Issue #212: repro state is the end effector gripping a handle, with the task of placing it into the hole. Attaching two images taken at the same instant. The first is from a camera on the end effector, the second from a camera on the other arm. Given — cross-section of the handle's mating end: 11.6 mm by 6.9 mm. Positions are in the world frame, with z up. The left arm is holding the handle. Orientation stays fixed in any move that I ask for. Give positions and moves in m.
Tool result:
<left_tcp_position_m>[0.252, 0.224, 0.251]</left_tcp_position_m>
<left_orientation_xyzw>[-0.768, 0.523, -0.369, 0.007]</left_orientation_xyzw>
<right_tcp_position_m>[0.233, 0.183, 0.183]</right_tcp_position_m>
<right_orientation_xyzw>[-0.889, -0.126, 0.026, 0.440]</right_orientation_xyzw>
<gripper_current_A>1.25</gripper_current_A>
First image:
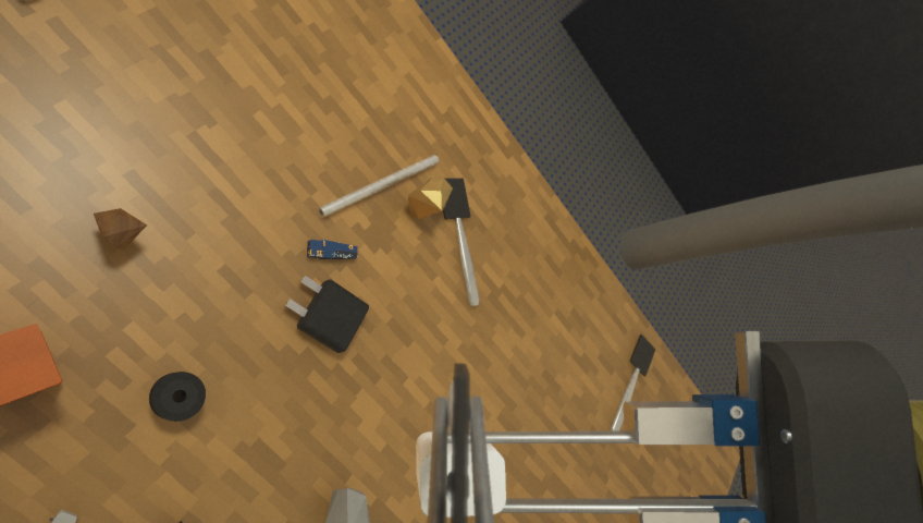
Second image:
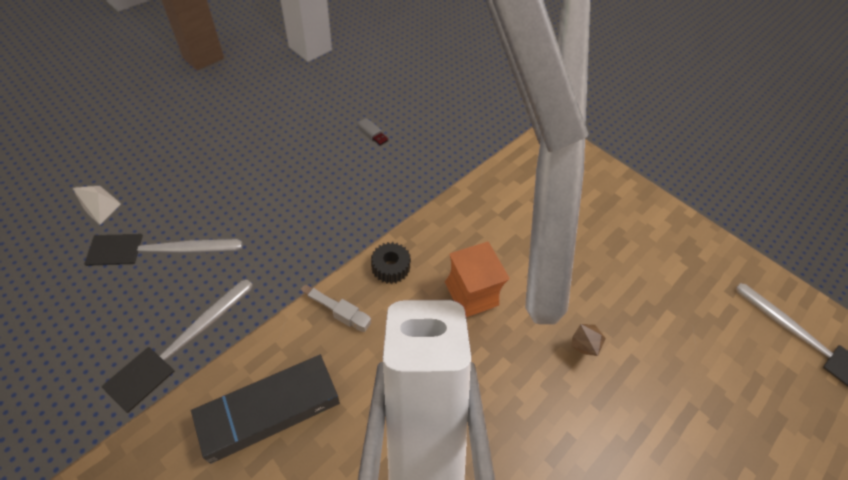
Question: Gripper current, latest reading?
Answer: 1.25 A

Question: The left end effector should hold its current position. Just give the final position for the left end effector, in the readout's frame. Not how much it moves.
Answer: [0.252, 0.224, 0.251]
